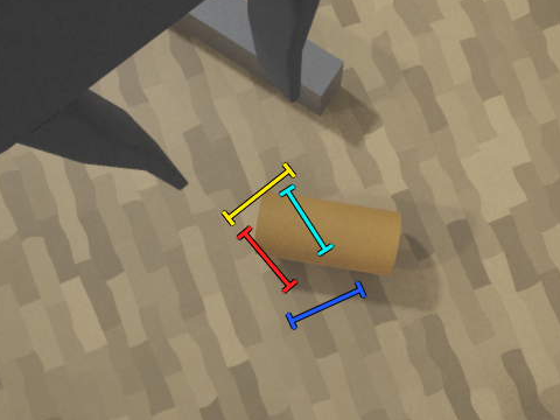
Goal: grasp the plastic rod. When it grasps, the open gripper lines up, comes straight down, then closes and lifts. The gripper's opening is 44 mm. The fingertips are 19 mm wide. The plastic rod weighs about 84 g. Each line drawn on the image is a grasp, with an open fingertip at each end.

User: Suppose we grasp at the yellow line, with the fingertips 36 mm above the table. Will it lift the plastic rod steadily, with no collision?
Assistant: No
